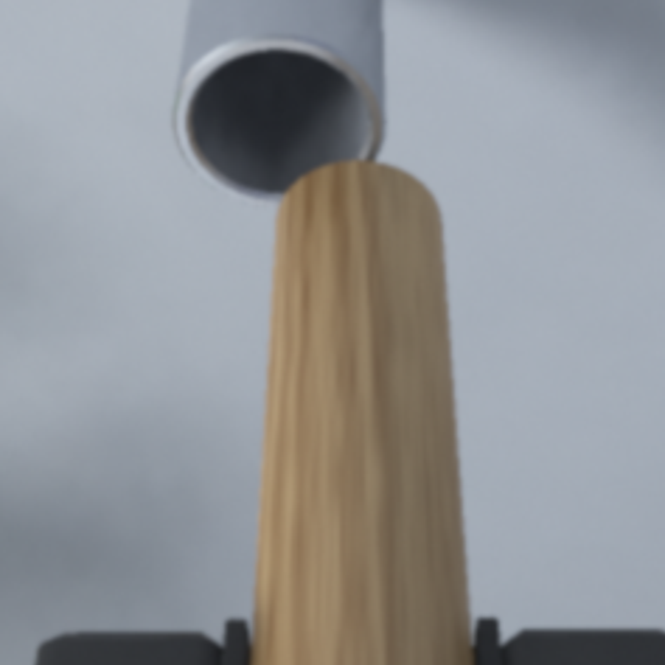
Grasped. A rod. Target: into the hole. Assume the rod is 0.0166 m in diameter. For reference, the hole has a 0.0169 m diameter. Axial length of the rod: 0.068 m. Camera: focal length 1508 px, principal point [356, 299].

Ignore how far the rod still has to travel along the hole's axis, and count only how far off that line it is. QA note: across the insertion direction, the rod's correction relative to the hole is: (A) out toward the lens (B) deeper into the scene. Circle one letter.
A
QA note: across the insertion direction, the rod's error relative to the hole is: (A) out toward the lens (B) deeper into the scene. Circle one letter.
B
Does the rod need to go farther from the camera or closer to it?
Closer to the camera, by 11.0 mm.
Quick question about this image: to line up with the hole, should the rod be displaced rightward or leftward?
It should be displaced leftward.
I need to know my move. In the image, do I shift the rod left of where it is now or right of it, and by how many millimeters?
Left of it, 7.9 mm
